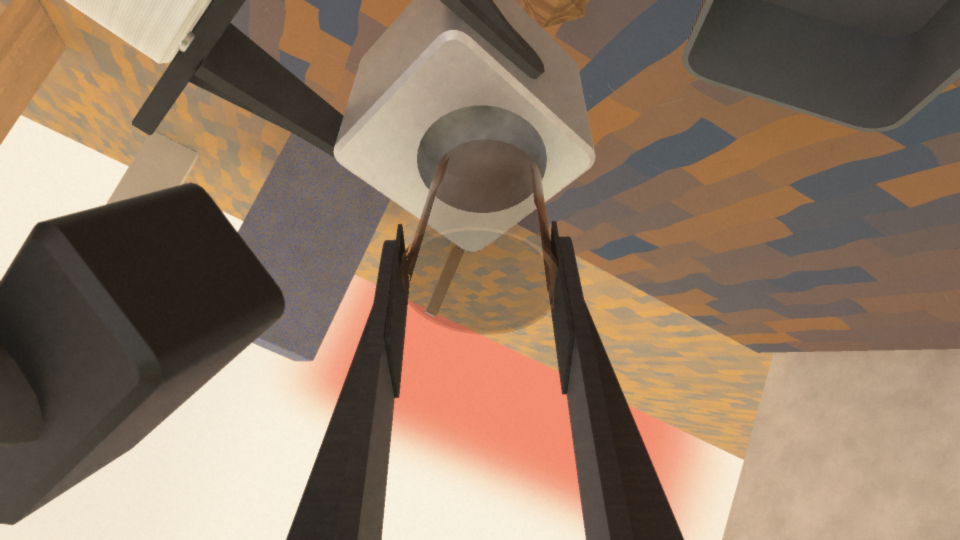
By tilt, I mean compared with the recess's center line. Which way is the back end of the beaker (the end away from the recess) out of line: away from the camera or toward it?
Away from the camera

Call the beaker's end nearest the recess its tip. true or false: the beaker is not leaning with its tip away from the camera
true

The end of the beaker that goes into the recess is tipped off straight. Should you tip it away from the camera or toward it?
away

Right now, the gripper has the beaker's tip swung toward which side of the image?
Right

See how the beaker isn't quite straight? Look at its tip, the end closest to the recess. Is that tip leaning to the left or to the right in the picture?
Right

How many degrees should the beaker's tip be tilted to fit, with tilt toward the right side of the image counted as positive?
-3°

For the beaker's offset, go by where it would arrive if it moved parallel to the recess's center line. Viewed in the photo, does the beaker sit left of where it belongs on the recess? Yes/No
No

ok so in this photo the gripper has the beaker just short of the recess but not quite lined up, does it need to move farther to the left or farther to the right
farther to the left

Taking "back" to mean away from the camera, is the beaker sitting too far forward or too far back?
too far back

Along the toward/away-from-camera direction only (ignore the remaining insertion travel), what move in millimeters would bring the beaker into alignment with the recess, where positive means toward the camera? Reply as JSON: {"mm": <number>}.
{"mm": 4.1}

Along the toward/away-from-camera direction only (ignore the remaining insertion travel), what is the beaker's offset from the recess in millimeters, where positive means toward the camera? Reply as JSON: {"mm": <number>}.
{"mm": -4.1}
